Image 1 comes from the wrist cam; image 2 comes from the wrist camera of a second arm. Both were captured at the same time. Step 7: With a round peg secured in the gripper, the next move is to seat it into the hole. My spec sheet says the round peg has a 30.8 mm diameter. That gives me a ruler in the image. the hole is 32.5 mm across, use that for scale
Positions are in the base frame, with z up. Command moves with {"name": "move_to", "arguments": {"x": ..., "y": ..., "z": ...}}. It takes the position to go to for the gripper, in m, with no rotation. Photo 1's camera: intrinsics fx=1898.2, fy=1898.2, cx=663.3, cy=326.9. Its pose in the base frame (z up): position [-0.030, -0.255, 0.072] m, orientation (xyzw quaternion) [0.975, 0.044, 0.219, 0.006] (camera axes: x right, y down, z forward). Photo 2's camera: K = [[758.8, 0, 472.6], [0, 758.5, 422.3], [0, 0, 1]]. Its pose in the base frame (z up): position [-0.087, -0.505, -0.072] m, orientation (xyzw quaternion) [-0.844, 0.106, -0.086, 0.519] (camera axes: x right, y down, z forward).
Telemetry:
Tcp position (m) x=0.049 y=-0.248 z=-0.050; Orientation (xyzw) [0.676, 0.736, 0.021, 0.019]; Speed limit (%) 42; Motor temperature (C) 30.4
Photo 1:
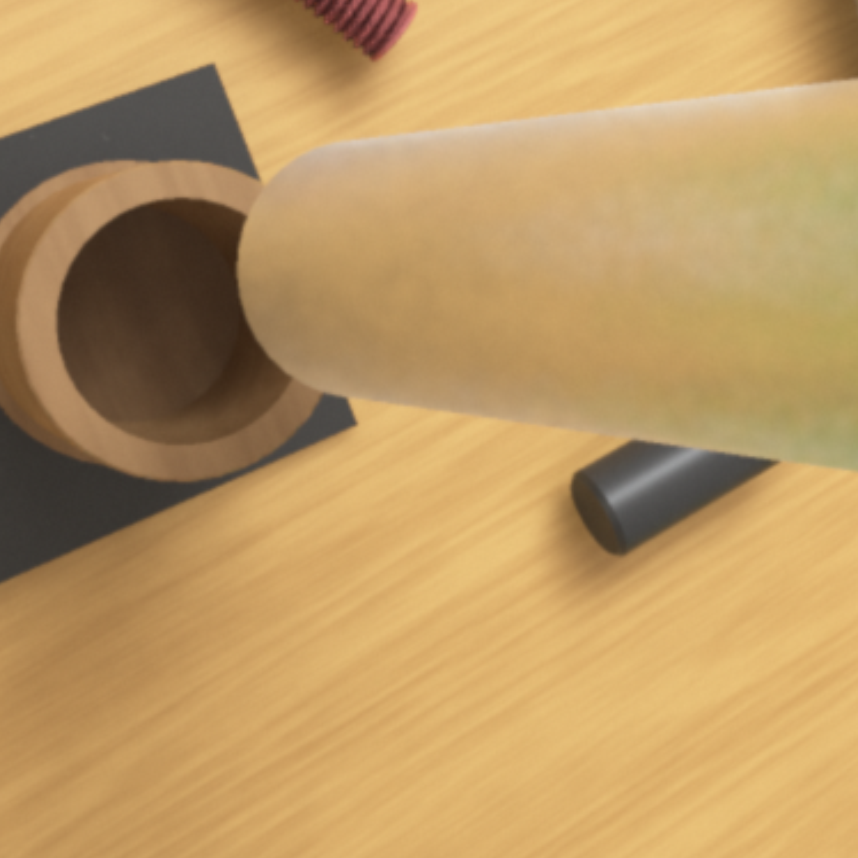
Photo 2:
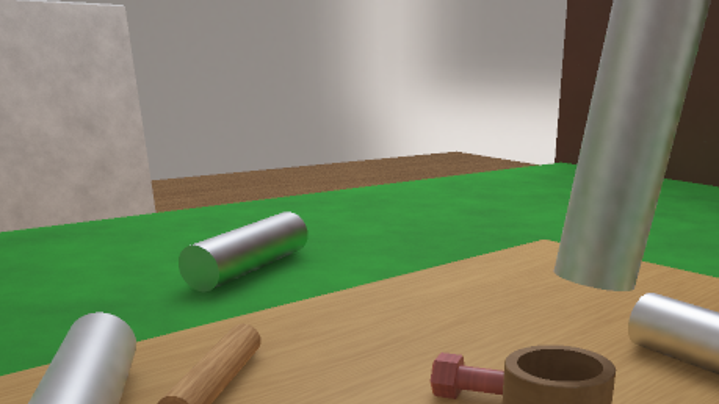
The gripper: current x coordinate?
0.049
